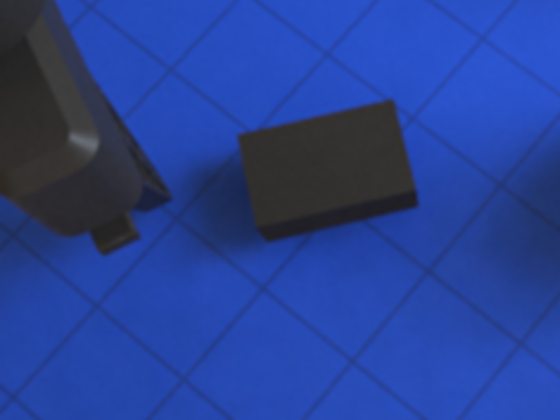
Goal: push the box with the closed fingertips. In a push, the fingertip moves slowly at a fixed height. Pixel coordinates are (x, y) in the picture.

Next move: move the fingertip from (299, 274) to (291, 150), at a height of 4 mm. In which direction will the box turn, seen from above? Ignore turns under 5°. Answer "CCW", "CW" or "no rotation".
CW
